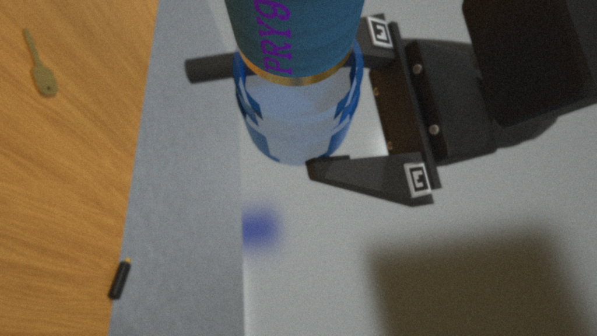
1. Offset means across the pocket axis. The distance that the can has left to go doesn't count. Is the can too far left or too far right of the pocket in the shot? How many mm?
Left, 1 mm

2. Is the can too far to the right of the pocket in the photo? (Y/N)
N

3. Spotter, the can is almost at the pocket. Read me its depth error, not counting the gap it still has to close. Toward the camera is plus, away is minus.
+6 mm

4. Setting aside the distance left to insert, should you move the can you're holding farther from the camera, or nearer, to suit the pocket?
Farther
